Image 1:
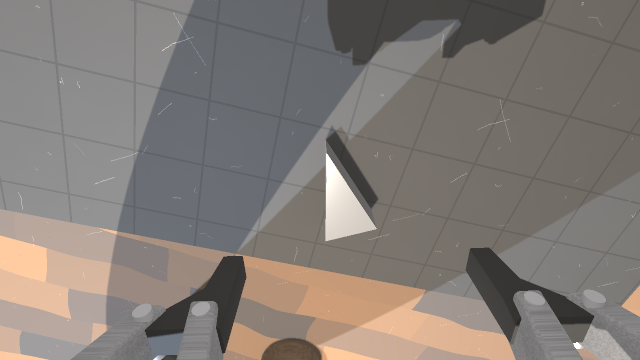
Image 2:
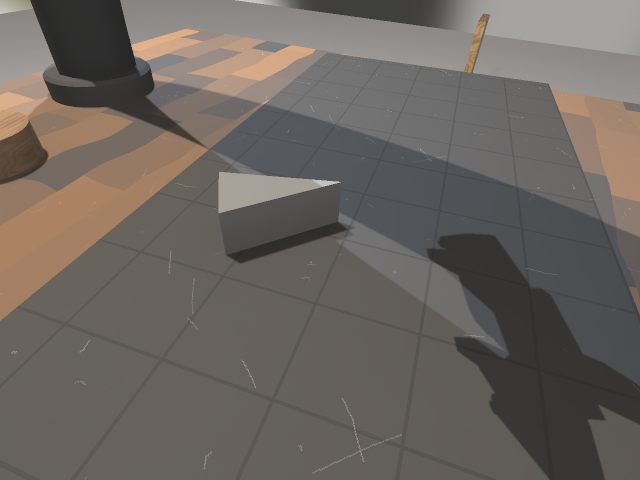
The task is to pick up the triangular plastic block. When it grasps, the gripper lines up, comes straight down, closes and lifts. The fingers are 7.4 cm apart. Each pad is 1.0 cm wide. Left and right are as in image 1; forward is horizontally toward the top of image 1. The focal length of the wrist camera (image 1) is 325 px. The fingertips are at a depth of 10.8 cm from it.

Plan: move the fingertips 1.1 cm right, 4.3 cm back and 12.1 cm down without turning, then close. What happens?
It's held firmly, and lifts cleanly.

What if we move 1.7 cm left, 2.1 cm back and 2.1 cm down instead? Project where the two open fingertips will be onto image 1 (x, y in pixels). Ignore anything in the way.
(218, 272) and (395, 266)

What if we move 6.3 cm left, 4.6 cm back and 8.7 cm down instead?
(180, 231) and (296, 227)

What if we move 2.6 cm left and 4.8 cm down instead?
(210, 198) and (369, 192)

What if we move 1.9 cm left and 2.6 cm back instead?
(199, 322) and (401, 316)

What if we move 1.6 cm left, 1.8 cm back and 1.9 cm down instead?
(219, 270) and (400, 264)

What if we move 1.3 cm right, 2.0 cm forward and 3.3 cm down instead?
(290, 171) and (476, 165)

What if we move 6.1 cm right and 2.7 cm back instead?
(417, 323) and (618, 317)
